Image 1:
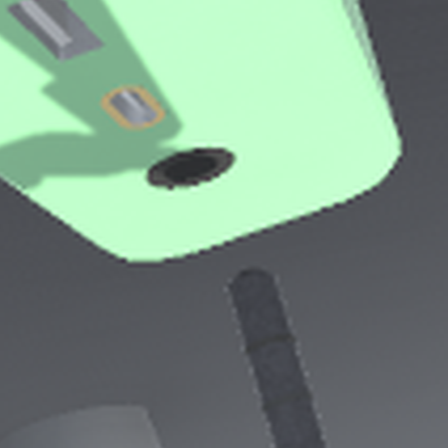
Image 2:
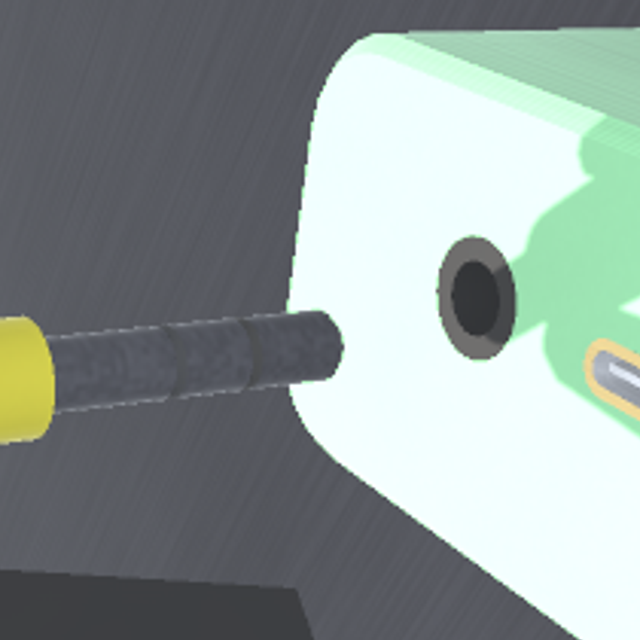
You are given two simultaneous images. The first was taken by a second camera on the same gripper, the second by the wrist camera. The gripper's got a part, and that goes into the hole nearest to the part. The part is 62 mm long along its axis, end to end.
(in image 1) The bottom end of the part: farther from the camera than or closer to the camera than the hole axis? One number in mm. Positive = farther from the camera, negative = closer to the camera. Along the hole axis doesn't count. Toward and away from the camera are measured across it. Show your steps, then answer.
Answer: Image 1: tip at [249, 275], hole at [190, 168]
Image 2: tip at [329, 344], hole at [475, 298]
Let g be the gap along the axis, d the offset away from image 1's camera, and s the offset to the right in image 1
s ≈ 3.2 mm
In image 1 it looks 13.9 mm out along the axis: 0.93 g + 0.37 d = 13.9
In image 2 it looks 3.0 mm across the axis (down is positive): -0.55 d + 0.84 s = 3.0
Solving: g = 15.2 mm, d = -0.6 mm
So: -0.6
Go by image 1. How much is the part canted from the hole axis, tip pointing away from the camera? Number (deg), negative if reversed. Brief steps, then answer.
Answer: If it were straight, the part would be seen about 73° from end-on
It's seen about 71° from end-on
Its back end leans 73 - 71 = 2° closer to the camera, so its tip points farther from the camera
So: 2
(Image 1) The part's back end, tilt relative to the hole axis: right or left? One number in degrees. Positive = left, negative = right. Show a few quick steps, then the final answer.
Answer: Tip at [249, 275]
20 mm back along its center line: [294, 427]
If it were straight, that would be at [294, 428]
The difference has a component of 0.7 px right
At about 8.13 px/mm, that's 0.7 / 8.13 = 0.1 mm
Its back end leans asin(0.1 / 20) = 0° that way
So: 0
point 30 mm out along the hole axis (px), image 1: [257, 396]
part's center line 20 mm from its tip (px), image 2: [132, 366]
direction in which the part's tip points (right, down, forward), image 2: [0.91, -0.09, 0.39]
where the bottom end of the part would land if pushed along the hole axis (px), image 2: [469, 331]
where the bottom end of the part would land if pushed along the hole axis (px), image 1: [215, 160]
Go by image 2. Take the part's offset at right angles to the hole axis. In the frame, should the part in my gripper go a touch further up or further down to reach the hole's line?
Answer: up
